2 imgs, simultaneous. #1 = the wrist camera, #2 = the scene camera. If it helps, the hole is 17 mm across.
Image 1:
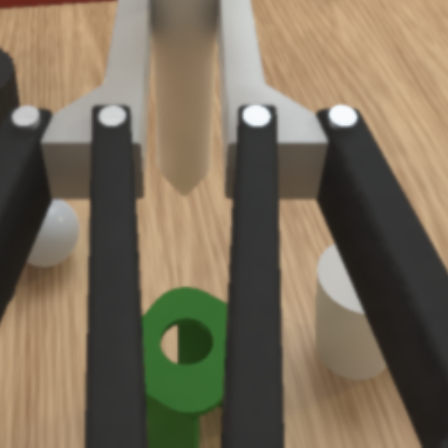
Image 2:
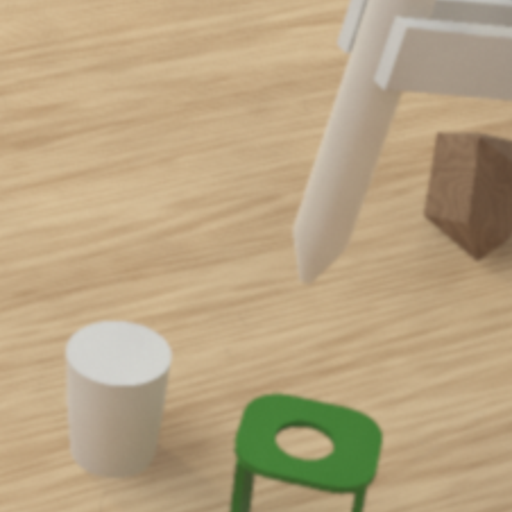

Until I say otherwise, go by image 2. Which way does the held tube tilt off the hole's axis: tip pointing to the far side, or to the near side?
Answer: near side
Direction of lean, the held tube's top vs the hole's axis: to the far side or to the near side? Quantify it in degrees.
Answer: 5.6° to the far side
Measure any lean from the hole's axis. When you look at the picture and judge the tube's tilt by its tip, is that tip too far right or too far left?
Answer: The tip is too far left.
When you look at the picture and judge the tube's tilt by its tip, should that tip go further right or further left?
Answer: The tip should go further right.
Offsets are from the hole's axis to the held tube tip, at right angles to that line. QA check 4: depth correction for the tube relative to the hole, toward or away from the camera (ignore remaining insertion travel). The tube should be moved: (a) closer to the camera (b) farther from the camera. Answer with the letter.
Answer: b
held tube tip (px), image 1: (184, 190)
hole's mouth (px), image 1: (186, 340)
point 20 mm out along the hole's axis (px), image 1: (186, 299)
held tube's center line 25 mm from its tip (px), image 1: (184, 135)
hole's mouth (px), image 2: (305, 439)
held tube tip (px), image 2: (306, 280)
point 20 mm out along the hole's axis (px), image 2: (313, 385)
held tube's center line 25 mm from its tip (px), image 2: (333, 200)
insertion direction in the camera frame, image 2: [-0.01, 0.85, 0.52]
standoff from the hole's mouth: 58 mm
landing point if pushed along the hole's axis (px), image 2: (283, 444)
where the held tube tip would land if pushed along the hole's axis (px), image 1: (185, 321)
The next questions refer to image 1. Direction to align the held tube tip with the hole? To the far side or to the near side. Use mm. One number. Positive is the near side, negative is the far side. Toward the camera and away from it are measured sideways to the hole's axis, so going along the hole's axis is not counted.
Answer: 7
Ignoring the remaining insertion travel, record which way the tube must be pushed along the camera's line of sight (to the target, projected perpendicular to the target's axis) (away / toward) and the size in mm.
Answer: Toward, 7 mm
